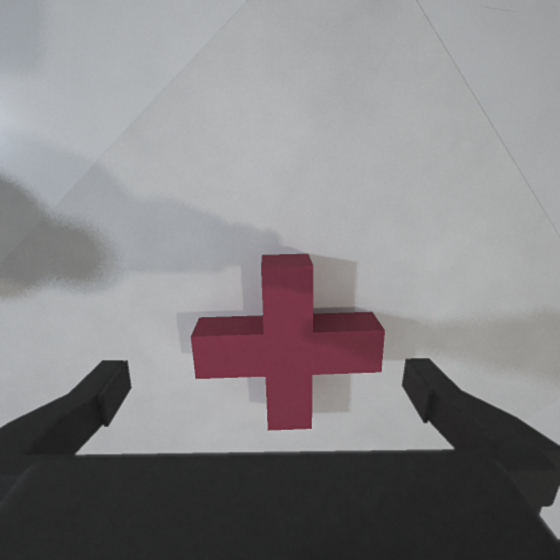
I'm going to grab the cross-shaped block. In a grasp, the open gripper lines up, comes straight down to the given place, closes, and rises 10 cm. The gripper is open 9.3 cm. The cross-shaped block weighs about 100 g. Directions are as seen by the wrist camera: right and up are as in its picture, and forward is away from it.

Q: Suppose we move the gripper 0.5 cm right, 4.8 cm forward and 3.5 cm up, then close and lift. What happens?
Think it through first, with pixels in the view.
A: Open fingertips: (183, 273) and (377, 274)
Their height above the table: 3.1 cm
Way in: clear.
Between the pads: nothing. They close 0.7 cm short of it.
Answer: The fingers miss it, and close on air.
